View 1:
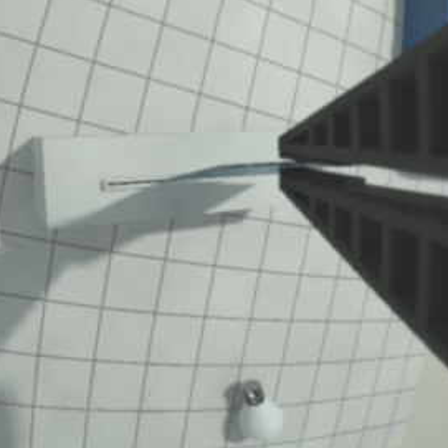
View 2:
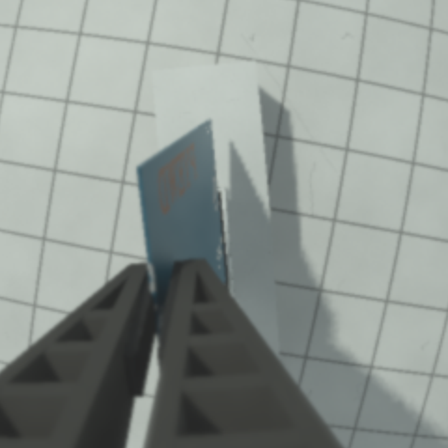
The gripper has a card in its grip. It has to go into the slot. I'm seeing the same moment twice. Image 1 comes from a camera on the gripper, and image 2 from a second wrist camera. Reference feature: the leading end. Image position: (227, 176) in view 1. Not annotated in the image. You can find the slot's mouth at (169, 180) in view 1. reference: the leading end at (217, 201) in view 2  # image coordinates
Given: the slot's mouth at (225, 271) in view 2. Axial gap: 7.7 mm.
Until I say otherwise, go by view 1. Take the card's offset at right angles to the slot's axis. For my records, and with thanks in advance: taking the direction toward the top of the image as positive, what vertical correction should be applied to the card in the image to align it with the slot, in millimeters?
-7.0 mm
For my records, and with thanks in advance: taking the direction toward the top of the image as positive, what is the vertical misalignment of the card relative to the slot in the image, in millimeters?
+7.0 mm
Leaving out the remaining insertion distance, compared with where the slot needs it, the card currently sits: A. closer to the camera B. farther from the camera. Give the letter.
B
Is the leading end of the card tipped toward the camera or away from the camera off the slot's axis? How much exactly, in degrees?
away, 12.6°
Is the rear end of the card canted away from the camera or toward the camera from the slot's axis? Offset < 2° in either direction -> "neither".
toward
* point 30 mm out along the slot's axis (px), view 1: (198, 187)
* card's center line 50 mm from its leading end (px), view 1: (268, 169)
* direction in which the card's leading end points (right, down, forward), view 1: [-0.40, 0.15, 0.90]
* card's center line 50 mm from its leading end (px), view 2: (189, 250)
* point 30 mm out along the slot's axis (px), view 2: (226, 287)
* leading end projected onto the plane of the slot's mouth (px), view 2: (217, 201)
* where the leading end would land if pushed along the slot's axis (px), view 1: (219, 174)
